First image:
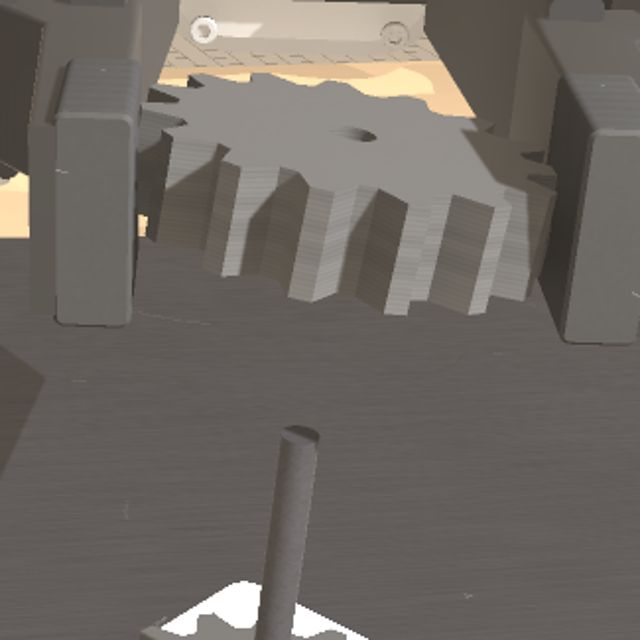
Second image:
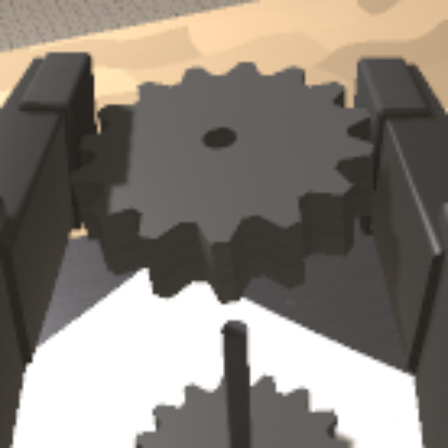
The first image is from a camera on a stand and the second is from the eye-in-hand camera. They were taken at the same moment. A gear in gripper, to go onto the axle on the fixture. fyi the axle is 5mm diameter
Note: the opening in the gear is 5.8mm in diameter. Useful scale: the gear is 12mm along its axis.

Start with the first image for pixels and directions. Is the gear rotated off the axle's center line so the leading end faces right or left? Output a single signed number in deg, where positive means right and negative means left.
-4

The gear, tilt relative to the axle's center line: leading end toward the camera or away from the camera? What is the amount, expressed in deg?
toward, 3 degrees

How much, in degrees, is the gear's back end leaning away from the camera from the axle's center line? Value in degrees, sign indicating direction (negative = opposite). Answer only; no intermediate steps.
3

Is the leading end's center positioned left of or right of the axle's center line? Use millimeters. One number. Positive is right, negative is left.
0.5

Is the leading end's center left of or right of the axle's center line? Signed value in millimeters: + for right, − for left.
0.5

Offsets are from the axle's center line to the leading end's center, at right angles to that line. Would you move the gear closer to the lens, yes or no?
No

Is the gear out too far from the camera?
No

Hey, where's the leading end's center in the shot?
x=331, y=233

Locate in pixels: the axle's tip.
x=300, y=434

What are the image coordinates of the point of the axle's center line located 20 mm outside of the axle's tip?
x=319, y=290

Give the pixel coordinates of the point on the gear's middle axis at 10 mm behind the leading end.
x=348, y=152

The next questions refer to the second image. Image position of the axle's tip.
x=234, y=329

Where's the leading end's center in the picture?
x=228, y=196

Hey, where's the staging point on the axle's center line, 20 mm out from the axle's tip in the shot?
x=230, y=251

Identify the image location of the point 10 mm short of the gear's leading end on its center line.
x=221, y=149

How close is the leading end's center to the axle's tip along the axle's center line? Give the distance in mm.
29.1 mm

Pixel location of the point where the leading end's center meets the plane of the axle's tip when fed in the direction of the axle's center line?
x=234, y=314

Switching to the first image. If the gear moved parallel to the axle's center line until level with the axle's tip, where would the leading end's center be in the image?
x=302, y=449
